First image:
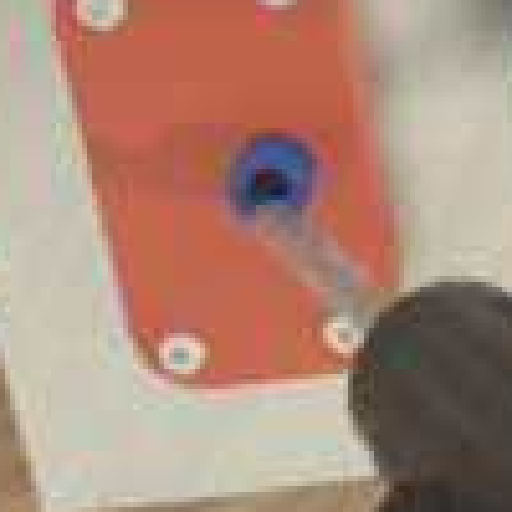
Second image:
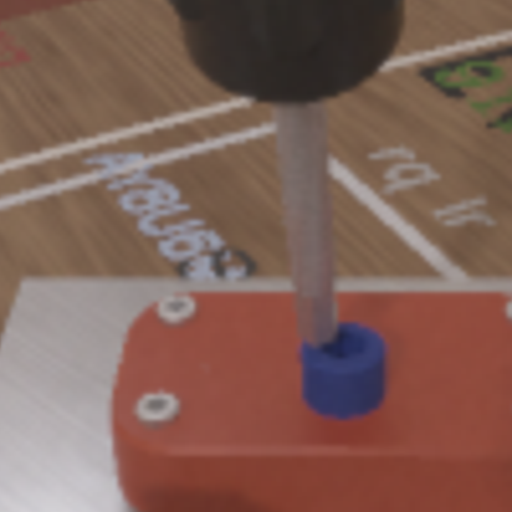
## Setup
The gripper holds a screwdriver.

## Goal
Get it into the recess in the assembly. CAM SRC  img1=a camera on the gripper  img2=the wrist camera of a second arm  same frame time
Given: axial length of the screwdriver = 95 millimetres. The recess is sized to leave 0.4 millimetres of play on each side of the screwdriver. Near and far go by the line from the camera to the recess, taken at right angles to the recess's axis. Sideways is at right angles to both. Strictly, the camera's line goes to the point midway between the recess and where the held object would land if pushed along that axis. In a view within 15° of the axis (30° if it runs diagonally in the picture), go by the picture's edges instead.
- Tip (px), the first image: (270, 219)
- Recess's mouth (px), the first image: (267, 190)
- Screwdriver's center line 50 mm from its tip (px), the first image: (456, 386)
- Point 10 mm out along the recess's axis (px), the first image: (251, 225)
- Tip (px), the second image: (318, 329)
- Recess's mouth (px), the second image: (343, 344)
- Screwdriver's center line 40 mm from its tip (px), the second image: (297, 84)
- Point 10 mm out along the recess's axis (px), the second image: (341, 260)
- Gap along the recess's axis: 1.9 mm
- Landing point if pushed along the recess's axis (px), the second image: (318, 345)
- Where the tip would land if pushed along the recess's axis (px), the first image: (273, 212)

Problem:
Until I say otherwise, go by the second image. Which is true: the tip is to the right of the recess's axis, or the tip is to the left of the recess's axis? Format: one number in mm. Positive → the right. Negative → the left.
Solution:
-2.5

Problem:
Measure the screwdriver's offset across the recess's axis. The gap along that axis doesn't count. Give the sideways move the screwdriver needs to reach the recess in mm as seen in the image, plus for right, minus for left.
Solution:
+2.5 mm

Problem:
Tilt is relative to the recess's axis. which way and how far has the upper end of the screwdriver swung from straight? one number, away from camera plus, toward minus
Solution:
-26°

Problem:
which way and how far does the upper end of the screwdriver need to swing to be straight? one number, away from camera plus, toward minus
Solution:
+26°

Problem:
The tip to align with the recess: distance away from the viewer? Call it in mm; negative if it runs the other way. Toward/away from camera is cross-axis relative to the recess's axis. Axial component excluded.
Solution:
0.0

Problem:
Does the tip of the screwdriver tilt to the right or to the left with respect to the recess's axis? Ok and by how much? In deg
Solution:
Right, 1°

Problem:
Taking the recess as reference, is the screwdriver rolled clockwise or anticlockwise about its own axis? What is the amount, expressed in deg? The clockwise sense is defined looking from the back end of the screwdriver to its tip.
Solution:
Hard to tell from this view: somewhere between 27° clockwise and 2° anticlockwise. I'd look again from closer, or from another side.

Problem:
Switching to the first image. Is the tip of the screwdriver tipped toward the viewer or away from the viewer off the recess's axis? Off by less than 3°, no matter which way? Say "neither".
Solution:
Away
